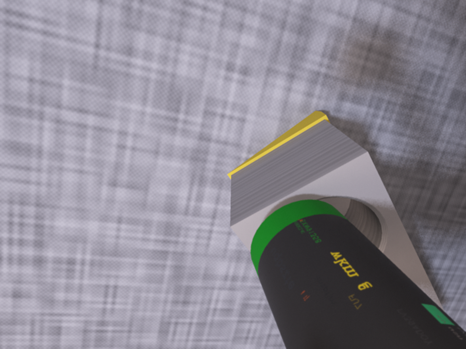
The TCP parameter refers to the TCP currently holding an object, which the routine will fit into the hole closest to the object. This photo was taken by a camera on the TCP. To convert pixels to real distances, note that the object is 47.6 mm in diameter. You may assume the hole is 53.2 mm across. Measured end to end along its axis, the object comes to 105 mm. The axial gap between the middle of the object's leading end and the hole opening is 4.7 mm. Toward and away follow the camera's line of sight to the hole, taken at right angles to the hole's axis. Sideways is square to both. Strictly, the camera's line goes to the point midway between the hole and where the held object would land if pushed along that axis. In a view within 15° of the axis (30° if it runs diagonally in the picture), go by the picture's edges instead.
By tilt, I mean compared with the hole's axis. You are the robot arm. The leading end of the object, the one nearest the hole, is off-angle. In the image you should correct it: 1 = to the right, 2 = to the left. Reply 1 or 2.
1

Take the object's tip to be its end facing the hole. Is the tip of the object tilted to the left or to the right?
The tip is tilted to the left.

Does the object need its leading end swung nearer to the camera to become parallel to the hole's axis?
No

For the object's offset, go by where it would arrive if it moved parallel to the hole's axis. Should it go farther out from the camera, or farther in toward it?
Farther out from the camera, 14 mm.

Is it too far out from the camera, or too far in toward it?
Too far in toward the camera, 14 mm.

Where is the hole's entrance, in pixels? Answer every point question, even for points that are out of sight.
(330, 244)

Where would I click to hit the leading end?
(297, 240)

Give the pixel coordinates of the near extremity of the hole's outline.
(314, 204)

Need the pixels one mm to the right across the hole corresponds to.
2.0

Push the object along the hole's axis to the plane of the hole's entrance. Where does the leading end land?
(295, 234)
